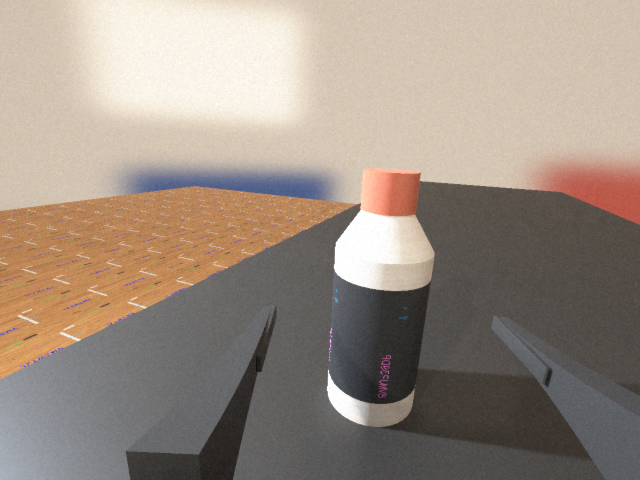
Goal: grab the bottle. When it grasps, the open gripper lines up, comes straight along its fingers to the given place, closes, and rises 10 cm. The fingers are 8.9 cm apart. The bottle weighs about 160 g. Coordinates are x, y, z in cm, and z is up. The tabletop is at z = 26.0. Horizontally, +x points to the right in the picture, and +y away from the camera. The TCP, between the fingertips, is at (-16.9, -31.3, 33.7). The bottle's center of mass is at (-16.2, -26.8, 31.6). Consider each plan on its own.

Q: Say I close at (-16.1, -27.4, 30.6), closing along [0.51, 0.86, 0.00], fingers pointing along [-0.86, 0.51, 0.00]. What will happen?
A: It's held firmly, and lifts cleanly.

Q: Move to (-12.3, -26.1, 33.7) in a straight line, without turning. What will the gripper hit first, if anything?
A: The bottle

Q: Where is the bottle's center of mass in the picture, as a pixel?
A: (377, 309)
